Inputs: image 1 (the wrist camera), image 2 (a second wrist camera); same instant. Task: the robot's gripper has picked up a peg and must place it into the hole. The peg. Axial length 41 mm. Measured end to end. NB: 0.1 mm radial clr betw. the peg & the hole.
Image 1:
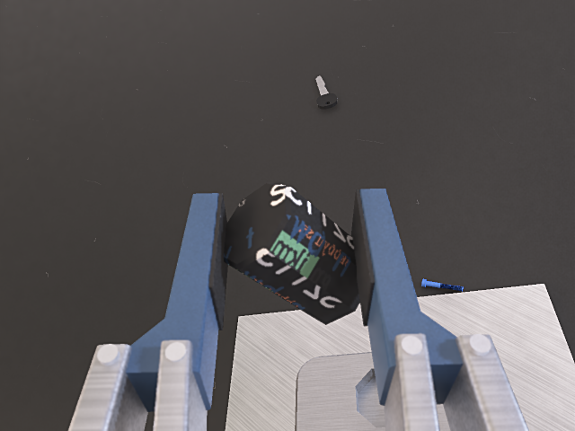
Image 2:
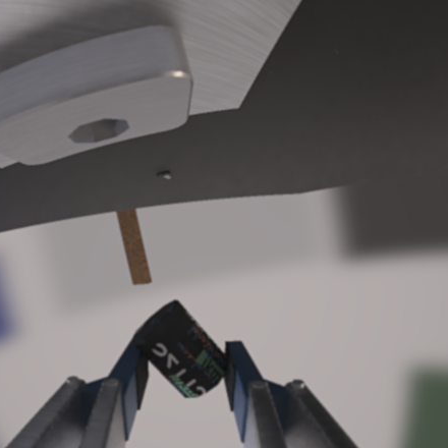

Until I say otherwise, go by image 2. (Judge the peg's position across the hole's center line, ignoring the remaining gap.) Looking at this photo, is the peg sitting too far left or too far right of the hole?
It's sitting too far right.
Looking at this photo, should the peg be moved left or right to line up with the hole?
It should be moved left.
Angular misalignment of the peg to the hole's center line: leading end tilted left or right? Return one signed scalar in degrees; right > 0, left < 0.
-27
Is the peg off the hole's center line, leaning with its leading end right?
no
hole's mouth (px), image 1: (386, 396)
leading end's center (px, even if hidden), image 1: (338, 283)
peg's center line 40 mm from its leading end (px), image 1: (255, 224)
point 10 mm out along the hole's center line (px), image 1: (384, 387)
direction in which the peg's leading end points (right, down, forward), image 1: [0.67, 0.51, 0.54]
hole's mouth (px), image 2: (99, 131)
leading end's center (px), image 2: (153, 318)
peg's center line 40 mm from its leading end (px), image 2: (206, 376)
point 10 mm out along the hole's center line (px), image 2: (102, 150)
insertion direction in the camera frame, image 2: [-0.21, -0.96, -0.18]
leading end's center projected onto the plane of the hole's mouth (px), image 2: (111, 128)
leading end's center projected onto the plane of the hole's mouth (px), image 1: (373, 397)
